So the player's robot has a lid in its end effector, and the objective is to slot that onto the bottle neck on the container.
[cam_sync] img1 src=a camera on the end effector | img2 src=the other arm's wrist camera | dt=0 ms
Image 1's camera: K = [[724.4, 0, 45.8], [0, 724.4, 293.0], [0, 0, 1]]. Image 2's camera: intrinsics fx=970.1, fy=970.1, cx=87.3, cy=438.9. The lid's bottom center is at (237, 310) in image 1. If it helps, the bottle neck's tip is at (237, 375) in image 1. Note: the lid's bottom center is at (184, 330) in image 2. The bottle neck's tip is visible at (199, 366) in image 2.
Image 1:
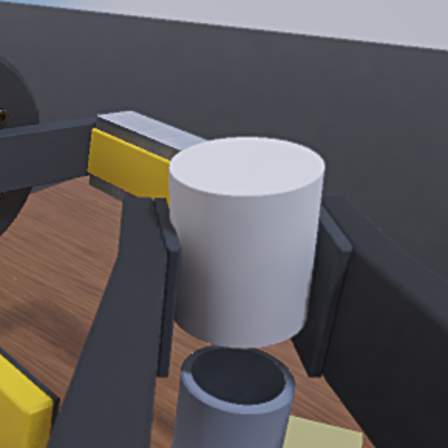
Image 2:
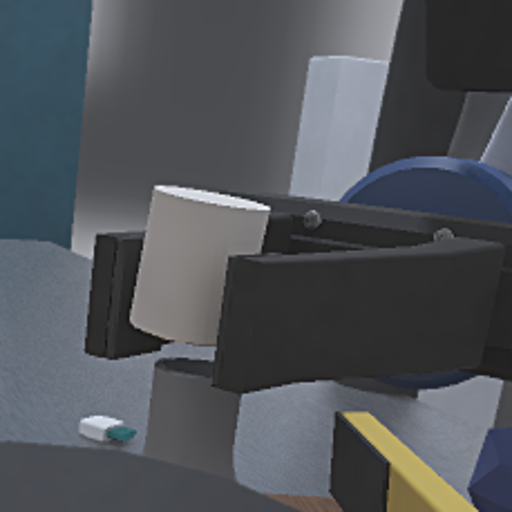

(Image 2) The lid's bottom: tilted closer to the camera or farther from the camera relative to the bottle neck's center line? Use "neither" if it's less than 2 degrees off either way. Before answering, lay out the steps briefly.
If it were straight, the lid would be seen about 80° from end-on
It's seen about 77° from end-on
Its top leans 80 - 77 = 3° closer to the camera, so its bottom points farther from the camera
Answer: farther
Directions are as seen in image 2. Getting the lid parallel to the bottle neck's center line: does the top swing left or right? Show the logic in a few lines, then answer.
Bottom at (184, 330)
20 mm back along its center line: (206, 223)
If it were straight, that would be at (198, 221)
The difference has a component of 8.6 px right
At about 5.59 px/mm, that's 8.6 / 5.59 = 1.5 mm
Its top leans asin(1.5 / 20) = 4° that way, so its bottom points left
Answer: left
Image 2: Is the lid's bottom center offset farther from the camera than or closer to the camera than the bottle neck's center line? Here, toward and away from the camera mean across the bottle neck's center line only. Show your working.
Image 2: bottom at (184, 330), bottle neck at (199, 366)
Image 1: bottom at (237, 310), bottle neck at (237, 375)
Let g be the gap along the axis, d the offset away from image 2's camera, and s the offset to the right in image 2
s ≈ -3.7 mm
In image 2 it looks 6.3 mm out along the axis: 0.98 g + 0.21 d = 6.3
In image 1 it looks -1.6 mm across the axis (right is positive): 0.74 d - 0.67 s = -1.6
Solving: g = 7.6 mm, d = -5.5 mm
Answer: closer
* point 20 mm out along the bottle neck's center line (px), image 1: (256, 262)
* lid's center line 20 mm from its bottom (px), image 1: (243, 193)
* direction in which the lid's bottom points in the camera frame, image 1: [0.10, 0.84, 0.53]
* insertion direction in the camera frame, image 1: [0.01, 0.85, 0.52]
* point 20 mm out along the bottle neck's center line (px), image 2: (213, 263)
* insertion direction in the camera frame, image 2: [-0.10, 0.95, 0.30]
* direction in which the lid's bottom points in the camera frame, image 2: [-0.17, 0.93, 0.34]
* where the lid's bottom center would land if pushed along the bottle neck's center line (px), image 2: (179, 370)
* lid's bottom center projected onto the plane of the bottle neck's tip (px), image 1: (231, 349)
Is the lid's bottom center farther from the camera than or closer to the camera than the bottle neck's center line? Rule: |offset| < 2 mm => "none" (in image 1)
farther
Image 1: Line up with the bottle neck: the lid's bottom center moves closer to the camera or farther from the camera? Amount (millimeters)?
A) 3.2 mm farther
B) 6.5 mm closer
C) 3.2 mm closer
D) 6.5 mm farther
B
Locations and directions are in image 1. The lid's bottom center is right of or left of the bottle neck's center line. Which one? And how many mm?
left, 1.6 mm
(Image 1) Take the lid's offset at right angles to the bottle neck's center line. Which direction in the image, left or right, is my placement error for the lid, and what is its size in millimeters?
Left, 1.6 mm
